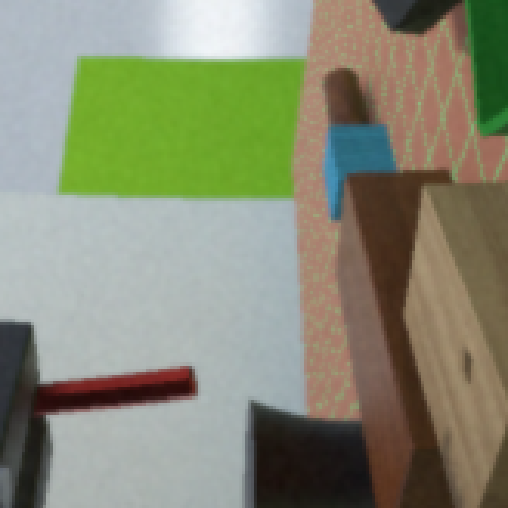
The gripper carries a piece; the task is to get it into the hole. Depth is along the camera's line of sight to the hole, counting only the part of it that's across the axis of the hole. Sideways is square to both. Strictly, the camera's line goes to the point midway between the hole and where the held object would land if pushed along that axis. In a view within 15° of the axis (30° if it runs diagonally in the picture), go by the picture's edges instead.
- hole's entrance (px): [465, 366]
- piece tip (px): [195, 381]
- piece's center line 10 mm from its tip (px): [117, 391]
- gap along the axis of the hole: 34.2 mm
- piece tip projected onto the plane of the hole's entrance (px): [464, 370]
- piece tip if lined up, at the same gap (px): [195, 377]

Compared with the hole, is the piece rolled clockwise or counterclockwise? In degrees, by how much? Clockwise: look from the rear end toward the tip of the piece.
Unclear from this view: somewhere between 10° clockwise and 30° counterclockwise. I'd look again from closer, or from another side.

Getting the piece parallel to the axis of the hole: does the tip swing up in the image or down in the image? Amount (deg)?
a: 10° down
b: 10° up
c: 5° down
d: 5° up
a

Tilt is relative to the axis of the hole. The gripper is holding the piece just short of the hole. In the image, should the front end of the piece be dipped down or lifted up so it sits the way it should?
down

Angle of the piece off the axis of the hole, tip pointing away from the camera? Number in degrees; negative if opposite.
-8
